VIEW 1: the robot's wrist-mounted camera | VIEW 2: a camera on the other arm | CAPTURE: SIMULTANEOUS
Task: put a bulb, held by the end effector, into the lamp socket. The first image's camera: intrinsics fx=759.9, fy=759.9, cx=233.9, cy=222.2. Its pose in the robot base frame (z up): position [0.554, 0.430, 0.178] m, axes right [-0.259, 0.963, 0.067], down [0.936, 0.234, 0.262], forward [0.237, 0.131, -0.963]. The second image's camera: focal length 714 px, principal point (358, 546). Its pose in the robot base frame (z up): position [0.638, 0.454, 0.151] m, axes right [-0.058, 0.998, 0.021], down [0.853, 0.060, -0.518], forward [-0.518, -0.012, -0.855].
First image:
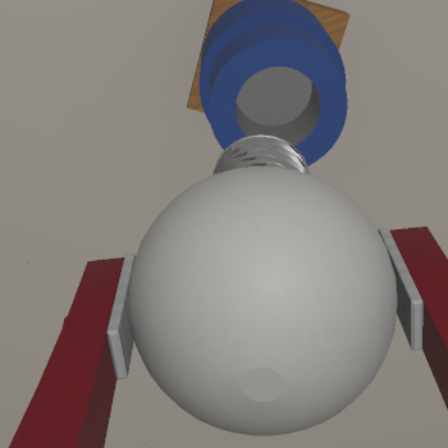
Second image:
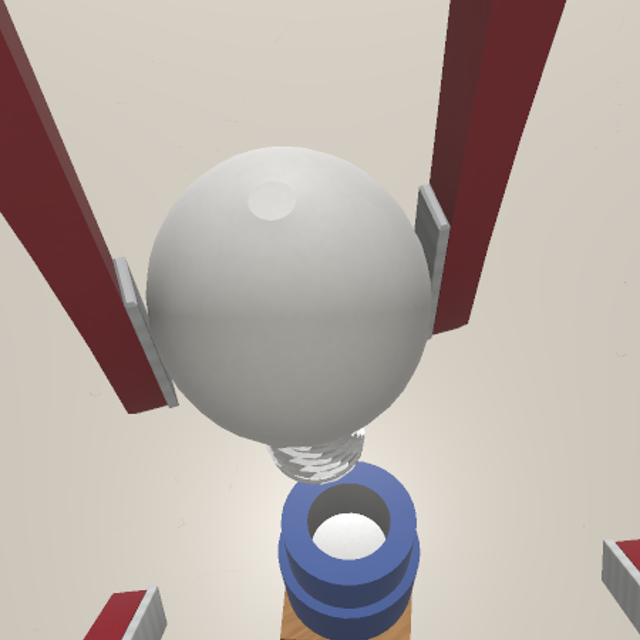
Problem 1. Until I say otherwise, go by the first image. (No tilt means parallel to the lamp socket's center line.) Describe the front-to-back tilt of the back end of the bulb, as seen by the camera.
Leaning away from the camera
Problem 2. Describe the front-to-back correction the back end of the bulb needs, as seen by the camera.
Leaning toward the camera
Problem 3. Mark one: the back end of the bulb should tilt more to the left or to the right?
right
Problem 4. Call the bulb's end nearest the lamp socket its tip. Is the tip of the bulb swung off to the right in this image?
Yes.
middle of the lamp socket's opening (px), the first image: (278, 108)
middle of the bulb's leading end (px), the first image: (261, 177)
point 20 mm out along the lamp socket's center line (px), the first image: (287, 145)
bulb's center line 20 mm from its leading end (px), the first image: (261, 247)
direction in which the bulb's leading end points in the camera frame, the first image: [0.03, -0.47, 0.88]
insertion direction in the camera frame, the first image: [-0.02, -0.42, 0.91]
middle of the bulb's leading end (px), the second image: (316, 441)
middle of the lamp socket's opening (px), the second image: (348, 520)
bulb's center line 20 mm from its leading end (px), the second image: (302, 365)
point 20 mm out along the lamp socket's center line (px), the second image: (348, 471)
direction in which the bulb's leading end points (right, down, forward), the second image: [0.03, 0.30, 0.95]
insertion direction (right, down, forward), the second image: [-0.01, 0.36, 0.93]
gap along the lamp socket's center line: 32.0 mm
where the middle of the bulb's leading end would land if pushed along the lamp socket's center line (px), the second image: (324, 528)
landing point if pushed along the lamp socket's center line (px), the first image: (251, 111)
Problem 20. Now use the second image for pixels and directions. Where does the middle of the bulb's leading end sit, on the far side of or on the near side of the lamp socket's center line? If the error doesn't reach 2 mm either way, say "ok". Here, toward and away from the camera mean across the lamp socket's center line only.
ok
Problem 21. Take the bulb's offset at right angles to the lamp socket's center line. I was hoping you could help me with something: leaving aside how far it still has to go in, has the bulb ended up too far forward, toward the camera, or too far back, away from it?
forward
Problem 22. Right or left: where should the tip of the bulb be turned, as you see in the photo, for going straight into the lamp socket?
left
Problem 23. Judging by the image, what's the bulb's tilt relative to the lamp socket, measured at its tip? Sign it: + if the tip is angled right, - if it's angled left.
2°
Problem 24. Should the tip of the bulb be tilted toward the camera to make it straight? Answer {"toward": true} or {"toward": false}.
{"toward": true}
